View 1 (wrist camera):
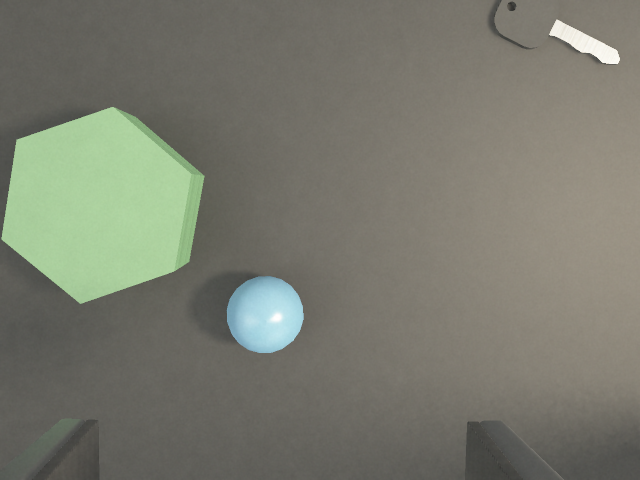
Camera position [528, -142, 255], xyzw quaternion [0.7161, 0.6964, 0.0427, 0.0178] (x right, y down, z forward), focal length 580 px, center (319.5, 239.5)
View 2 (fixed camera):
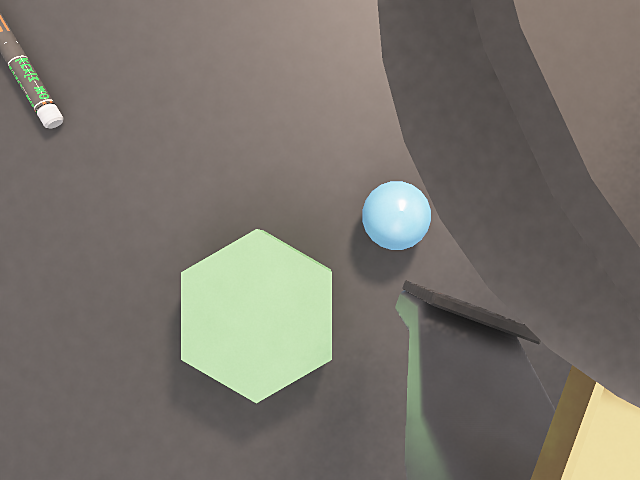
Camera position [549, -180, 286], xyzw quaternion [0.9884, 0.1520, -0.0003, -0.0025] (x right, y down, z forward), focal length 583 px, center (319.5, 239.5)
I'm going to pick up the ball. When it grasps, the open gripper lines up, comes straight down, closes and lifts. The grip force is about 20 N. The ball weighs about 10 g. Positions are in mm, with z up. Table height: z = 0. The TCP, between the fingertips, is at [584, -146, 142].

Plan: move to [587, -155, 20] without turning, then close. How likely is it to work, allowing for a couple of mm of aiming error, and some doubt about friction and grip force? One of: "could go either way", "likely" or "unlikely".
could go either way

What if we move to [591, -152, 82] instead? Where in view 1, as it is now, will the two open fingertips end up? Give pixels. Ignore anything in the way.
[151, 397] and [391, 399]
